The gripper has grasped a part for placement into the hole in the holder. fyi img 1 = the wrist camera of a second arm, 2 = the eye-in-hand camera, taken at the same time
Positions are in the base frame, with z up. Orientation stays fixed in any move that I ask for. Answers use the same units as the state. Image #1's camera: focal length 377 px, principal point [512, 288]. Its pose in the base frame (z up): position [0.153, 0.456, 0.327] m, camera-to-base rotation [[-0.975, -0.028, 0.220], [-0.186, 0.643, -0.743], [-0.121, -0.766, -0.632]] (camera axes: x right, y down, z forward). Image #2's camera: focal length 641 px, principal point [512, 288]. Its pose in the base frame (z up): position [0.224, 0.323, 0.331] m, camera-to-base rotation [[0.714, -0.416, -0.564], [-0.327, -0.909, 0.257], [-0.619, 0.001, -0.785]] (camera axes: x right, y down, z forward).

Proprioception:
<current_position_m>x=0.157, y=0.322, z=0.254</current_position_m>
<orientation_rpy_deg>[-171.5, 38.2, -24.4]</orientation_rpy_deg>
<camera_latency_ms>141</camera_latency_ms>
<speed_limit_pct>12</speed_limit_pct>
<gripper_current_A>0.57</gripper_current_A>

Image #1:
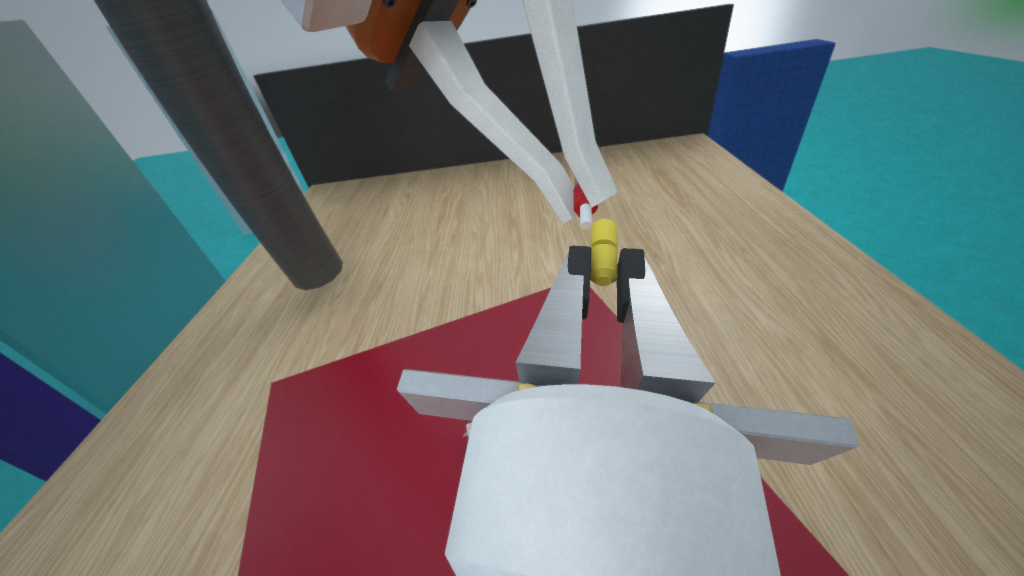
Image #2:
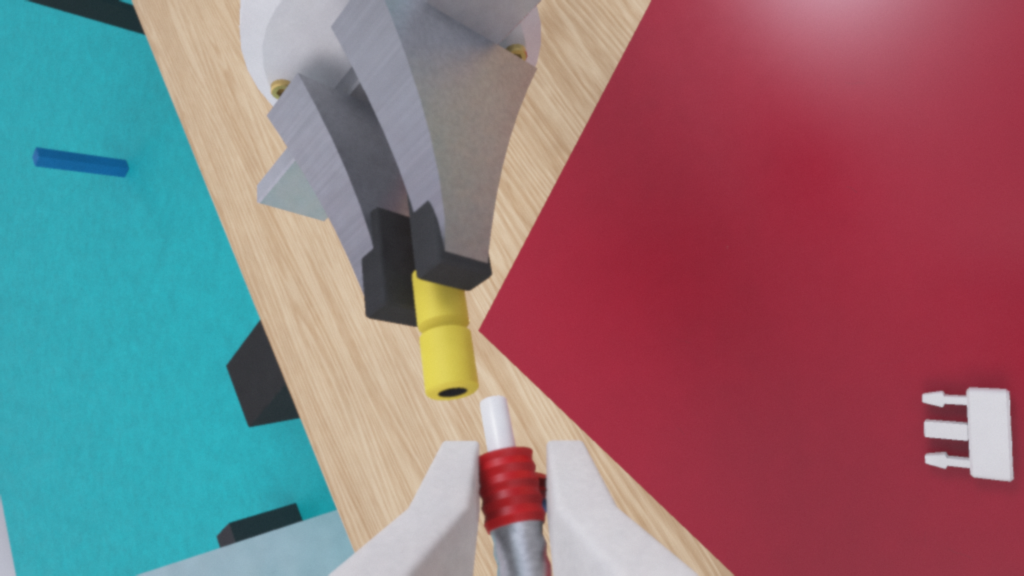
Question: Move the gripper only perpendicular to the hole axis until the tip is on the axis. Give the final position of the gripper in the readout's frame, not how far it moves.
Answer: x=0.151, y=0.323, z=0.256

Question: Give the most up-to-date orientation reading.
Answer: [-171.5, 38.2, -24.4]
